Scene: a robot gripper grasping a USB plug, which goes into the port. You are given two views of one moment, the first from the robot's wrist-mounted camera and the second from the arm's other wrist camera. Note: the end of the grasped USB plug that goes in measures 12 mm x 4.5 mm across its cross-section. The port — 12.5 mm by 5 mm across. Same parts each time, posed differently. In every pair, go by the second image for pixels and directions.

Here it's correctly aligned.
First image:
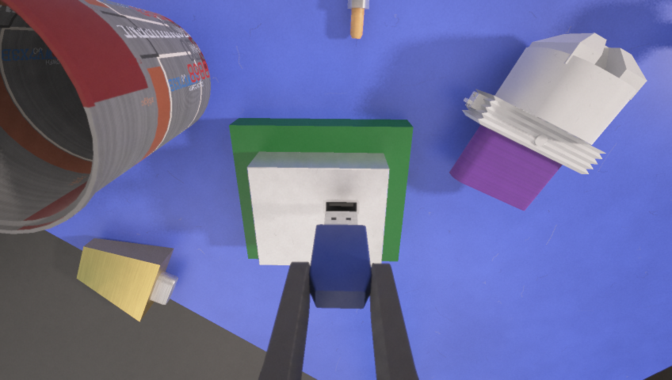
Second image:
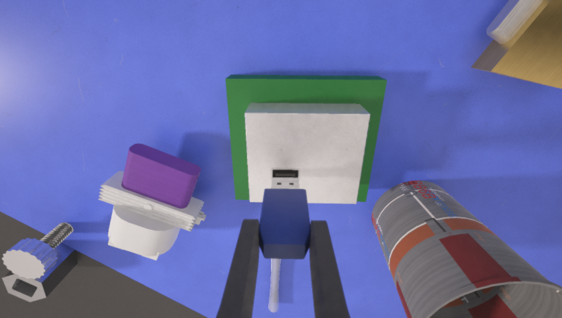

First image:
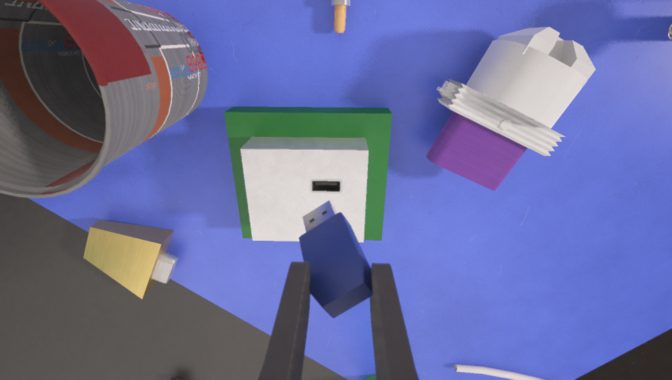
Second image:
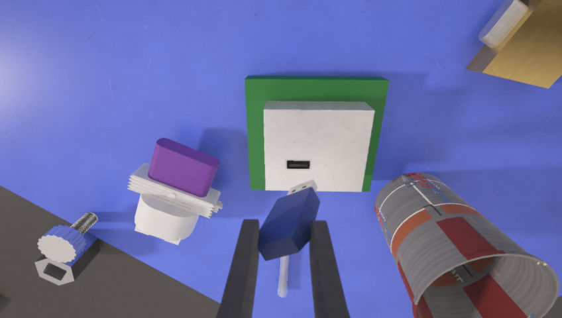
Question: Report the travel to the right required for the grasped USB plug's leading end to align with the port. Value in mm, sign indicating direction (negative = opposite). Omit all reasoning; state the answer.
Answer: -2

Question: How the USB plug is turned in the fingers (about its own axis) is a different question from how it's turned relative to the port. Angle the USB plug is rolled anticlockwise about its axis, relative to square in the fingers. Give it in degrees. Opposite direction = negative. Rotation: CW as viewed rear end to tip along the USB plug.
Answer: 29.8

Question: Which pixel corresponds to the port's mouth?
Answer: (298, 164)

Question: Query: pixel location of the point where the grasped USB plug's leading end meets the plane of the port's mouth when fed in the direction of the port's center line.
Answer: (301, 164)

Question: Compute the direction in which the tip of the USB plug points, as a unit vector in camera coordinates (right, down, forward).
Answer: [0.27, -0.35, 0.90]
